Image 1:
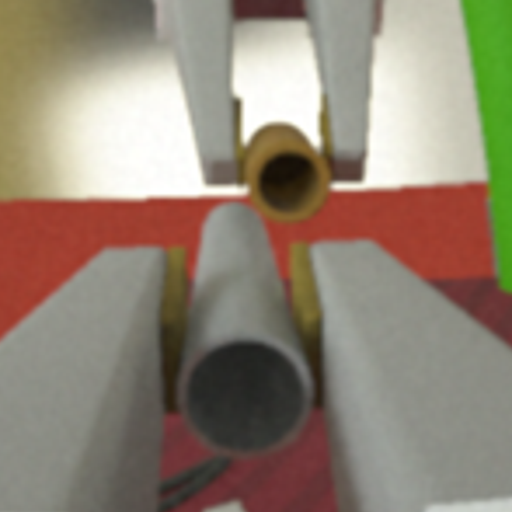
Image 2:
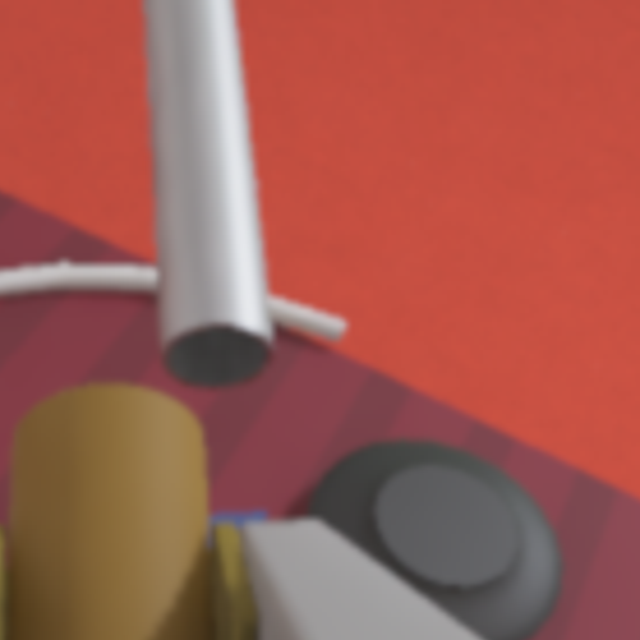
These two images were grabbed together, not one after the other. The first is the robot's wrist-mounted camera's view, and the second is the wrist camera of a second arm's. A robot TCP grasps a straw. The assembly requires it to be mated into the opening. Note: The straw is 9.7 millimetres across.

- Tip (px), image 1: (234, 232)
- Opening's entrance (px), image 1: (289, 182)
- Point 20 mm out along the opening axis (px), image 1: (296, 202)
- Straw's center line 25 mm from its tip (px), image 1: (235, 257)
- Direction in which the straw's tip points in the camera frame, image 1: [-0.01, 0.03, 1.00]
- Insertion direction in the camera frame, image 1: [-0.01, -0.04, 1.00]
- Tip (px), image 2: (217, 357)
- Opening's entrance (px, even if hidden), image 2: (108, 441)
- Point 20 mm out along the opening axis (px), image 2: (105, 256)
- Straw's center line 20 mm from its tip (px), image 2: (203, 188)
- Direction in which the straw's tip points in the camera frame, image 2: [0.02, 0.79, -0.62]
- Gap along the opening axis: 13.4 mm
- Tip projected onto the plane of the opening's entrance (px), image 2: (227, 483)
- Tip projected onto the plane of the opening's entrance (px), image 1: (233, 217)

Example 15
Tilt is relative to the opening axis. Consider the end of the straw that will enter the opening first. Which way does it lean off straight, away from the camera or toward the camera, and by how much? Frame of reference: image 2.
Away from the camera, 4°

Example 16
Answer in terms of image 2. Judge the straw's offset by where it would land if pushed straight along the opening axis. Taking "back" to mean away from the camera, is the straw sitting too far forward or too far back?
too far back

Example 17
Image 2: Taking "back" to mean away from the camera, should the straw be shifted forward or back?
forward

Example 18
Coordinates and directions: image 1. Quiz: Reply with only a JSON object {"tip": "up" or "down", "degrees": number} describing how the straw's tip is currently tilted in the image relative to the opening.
{"tip": "down", "degrees": 4}
